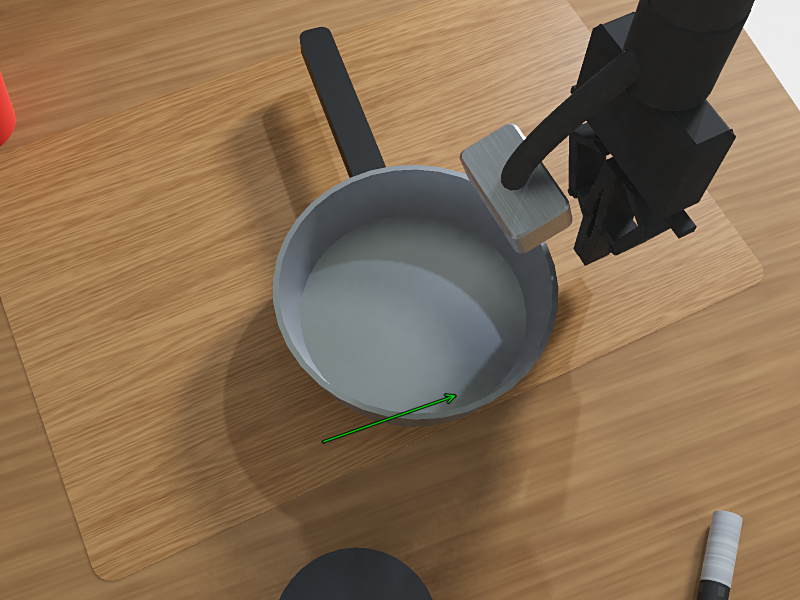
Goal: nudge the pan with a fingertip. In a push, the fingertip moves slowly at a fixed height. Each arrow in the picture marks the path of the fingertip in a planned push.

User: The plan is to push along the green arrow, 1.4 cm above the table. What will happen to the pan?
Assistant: It slides, and turns counterclockwise by about 30° (seen from above).
